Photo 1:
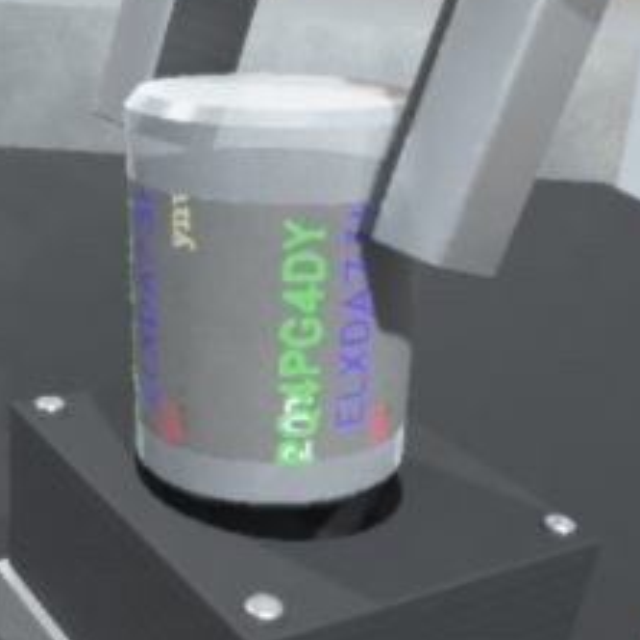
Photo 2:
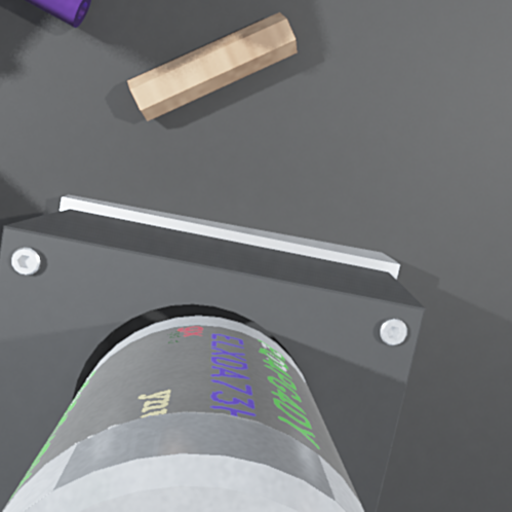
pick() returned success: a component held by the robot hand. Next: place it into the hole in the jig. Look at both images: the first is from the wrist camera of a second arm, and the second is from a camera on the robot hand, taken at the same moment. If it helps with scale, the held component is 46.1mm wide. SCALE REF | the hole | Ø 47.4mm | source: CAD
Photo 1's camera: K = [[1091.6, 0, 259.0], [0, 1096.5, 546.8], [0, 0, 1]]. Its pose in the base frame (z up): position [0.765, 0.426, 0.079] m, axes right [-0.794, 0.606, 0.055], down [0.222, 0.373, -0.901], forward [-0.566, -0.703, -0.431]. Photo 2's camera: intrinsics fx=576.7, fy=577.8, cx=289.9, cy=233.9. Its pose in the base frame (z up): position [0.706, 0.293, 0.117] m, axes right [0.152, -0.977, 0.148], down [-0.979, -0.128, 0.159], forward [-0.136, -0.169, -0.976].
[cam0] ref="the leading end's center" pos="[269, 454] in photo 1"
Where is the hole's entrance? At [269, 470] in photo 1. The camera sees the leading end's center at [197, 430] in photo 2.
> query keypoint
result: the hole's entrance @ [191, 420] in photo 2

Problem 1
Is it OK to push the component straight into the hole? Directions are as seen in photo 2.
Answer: Not yet. Swing the component's tail end 5° left and 4° away from the camera, pivoting on its leading end. Shift the component 1.5 mm left. Then guide it straight in.
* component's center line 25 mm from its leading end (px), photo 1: [273, 314]
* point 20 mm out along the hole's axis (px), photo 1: [284, 363]
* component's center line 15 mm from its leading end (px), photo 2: [194, 468]
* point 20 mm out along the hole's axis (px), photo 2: [175, 476]
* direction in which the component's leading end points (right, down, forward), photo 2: [-0.13, -0.09, 0.99]
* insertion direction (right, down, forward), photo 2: [-0.03, -0.14, 0.99]
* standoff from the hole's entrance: 2.4 mm
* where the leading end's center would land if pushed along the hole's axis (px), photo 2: [198, 424]
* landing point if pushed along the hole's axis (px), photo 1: [267, 466]
